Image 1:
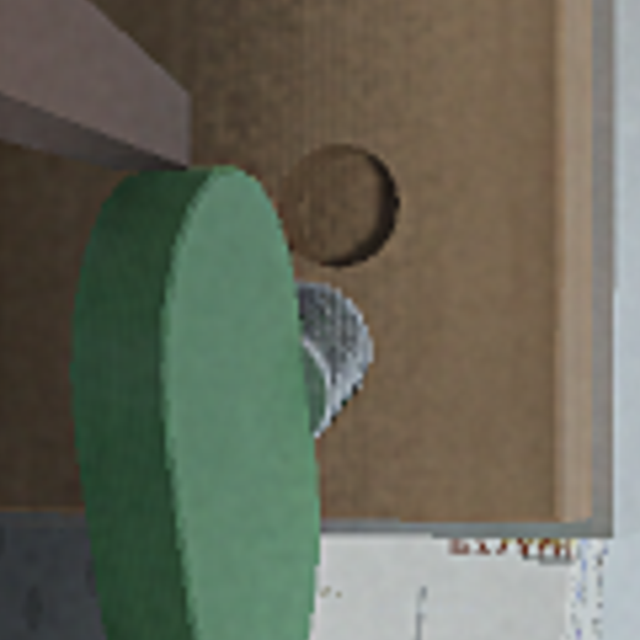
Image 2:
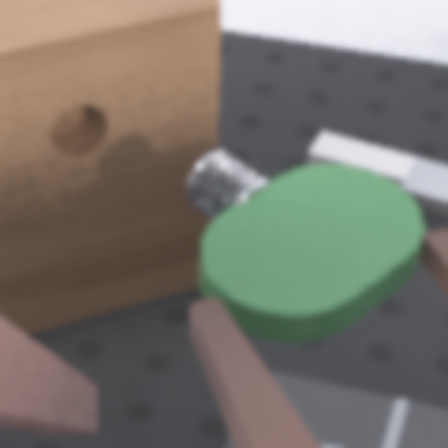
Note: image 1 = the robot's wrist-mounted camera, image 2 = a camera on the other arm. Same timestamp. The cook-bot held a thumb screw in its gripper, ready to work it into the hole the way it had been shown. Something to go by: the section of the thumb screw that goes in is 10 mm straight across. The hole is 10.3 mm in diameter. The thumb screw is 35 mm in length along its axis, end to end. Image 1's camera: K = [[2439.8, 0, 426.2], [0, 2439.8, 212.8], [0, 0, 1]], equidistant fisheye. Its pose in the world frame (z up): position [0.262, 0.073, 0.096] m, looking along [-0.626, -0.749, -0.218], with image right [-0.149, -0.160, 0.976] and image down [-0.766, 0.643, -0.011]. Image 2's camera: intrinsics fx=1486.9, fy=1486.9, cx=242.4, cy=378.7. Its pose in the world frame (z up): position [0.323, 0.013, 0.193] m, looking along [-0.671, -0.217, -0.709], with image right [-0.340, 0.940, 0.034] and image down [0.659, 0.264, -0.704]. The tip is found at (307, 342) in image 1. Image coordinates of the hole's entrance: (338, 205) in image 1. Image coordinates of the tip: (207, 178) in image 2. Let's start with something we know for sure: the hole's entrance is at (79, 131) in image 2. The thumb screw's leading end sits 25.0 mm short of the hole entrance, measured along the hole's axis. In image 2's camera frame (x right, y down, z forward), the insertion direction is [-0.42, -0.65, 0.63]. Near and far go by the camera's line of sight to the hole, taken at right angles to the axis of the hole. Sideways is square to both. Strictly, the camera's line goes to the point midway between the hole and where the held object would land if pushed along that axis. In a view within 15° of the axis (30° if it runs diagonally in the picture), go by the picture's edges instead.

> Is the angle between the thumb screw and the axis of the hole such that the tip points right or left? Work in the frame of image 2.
Left
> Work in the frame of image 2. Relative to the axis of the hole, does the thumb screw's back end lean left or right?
Right
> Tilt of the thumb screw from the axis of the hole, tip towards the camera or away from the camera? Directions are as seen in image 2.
Towards
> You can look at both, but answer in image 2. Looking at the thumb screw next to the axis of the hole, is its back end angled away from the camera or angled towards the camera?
Away
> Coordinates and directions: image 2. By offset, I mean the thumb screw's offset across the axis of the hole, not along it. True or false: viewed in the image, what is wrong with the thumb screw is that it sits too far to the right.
True
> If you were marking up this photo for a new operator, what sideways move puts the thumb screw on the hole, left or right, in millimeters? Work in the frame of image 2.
Left, 13 mm
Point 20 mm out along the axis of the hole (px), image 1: (270, 181)
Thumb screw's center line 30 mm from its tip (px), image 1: (165, 499)
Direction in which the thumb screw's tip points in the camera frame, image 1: [0.24, -0.27, 0.93]
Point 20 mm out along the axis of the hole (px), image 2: (124, 200)
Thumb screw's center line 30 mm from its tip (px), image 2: (349, 274)
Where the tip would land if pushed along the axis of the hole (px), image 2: (147, 93)
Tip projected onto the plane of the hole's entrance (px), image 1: (388, 354)
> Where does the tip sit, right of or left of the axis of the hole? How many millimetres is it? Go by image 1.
Right, 4 mm
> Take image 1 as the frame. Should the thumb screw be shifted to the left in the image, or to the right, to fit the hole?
It should be shifted to the left.
